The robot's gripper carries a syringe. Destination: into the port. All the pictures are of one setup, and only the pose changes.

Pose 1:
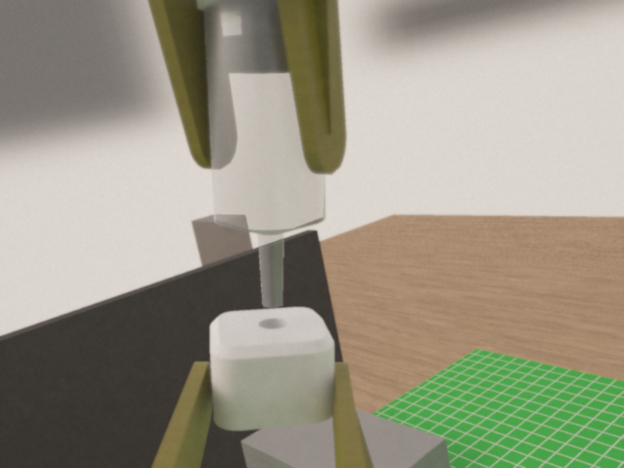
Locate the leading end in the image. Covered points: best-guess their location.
(272, 304)

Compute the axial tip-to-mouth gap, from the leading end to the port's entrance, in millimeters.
4.4 mm

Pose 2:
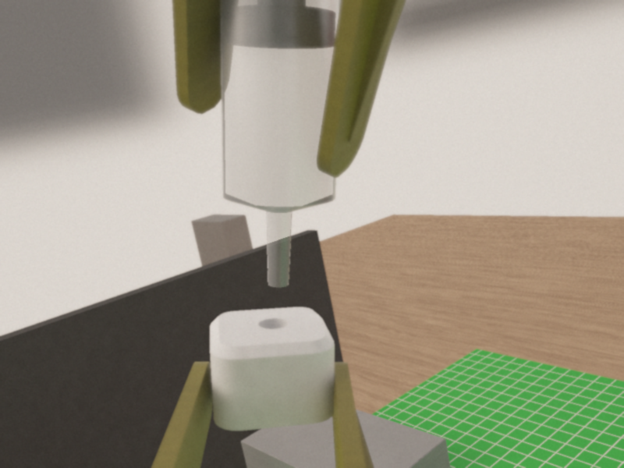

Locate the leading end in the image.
(278, 284)

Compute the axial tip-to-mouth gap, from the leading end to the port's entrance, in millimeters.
9.3 mm

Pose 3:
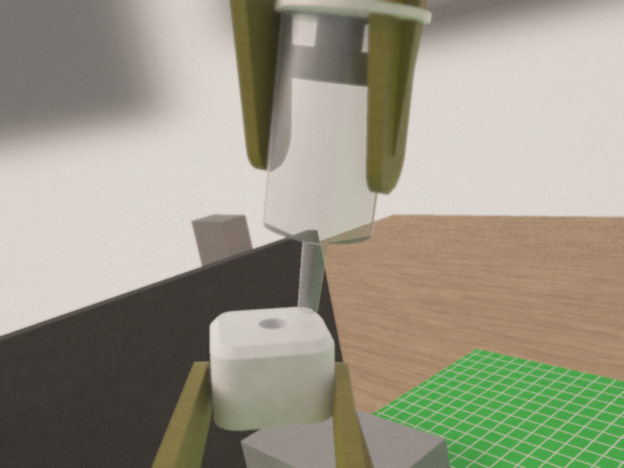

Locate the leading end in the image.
(307, 310)

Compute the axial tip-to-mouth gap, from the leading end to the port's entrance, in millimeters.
2.5 mm

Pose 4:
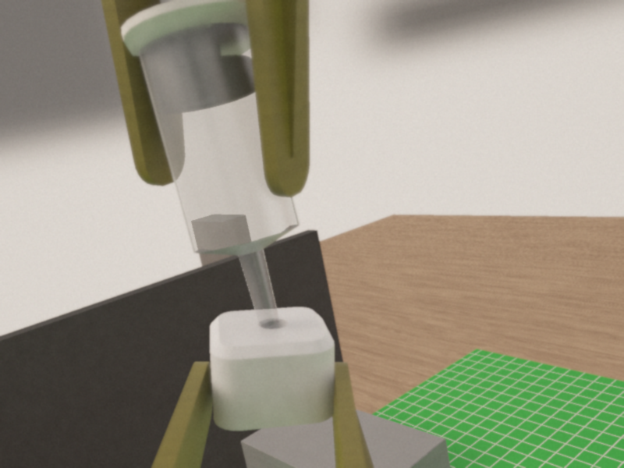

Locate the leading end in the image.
(269, 323)

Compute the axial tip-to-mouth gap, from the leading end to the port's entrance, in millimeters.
0.7 mm

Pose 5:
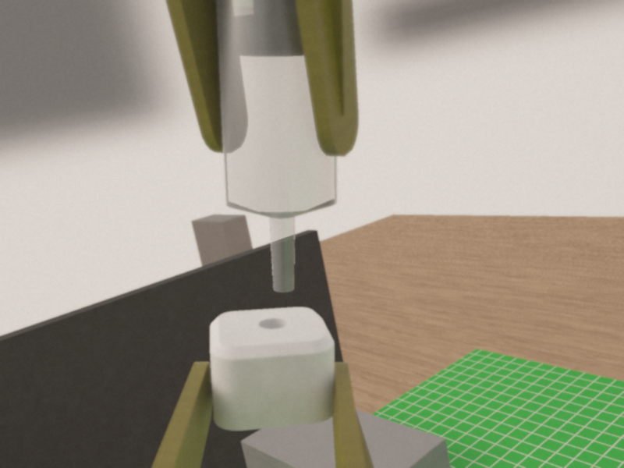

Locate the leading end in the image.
(283, 289)

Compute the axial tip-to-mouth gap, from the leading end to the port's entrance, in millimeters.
7.9 mm

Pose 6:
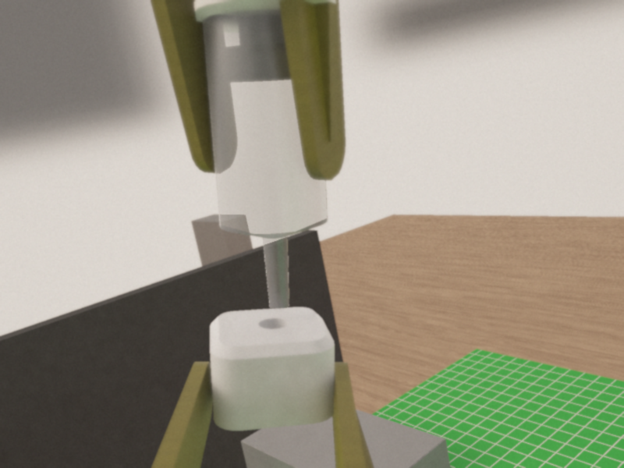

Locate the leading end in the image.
(279, 306)

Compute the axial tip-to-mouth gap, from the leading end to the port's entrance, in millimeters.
2.9 mm

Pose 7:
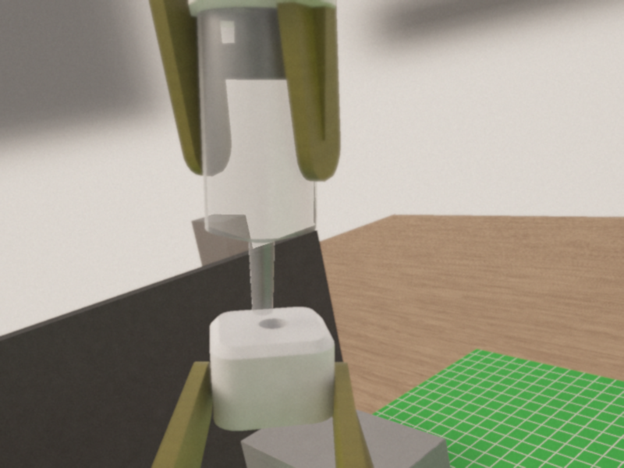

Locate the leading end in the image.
(262, 312)

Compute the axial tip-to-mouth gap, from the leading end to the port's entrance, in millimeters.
2.9 mm

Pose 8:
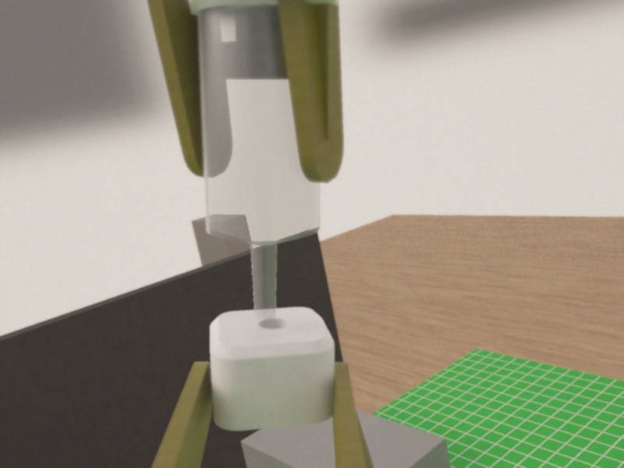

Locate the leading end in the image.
(265, 315)

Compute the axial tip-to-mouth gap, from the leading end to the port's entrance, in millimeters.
2.9 mm
